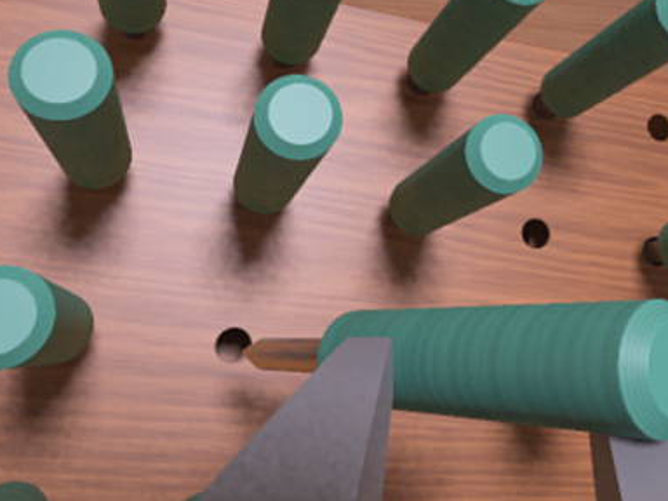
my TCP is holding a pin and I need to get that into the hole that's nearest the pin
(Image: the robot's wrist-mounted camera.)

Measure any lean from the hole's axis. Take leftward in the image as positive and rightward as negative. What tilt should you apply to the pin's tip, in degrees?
-22°

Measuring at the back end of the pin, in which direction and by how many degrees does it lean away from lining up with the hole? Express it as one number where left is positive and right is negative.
-22°

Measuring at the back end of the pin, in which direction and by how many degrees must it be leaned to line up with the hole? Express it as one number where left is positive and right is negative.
+22°

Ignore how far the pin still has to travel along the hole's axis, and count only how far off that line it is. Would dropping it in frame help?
No
